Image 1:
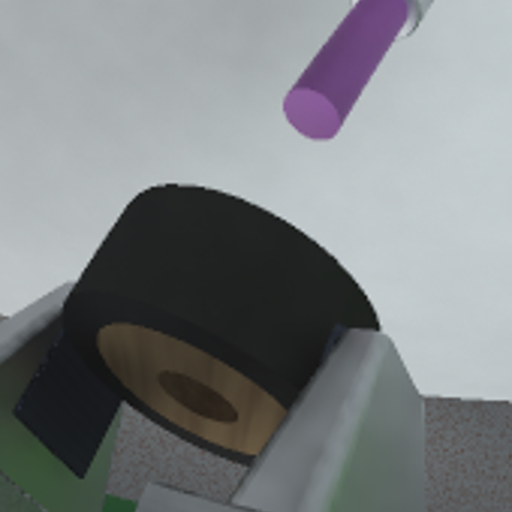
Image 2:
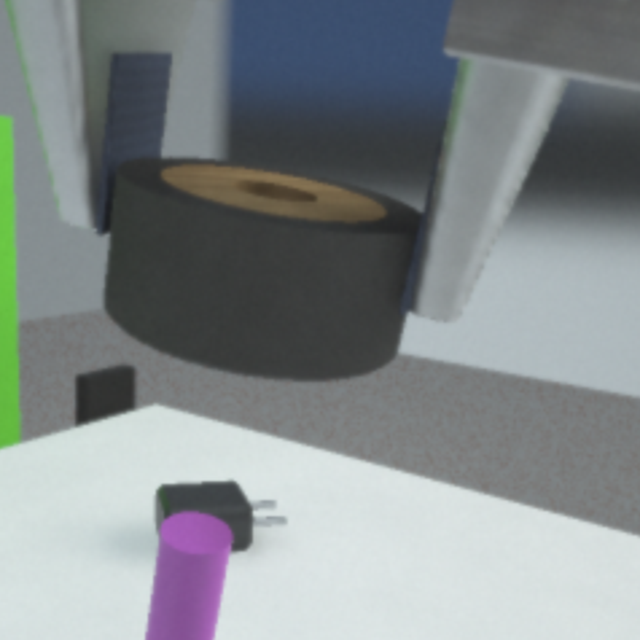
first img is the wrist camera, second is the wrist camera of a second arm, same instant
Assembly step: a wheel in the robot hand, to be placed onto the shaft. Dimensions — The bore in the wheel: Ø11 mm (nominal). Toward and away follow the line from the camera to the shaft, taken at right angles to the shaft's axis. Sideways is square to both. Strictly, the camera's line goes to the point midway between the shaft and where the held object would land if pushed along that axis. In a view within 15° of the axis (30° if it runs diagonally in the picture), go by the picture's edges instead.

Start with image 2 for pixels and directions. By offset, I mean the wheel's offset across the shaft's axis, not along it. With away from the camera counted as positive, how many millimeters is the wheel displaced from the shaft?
7 mm
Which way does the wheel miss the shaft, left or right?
right
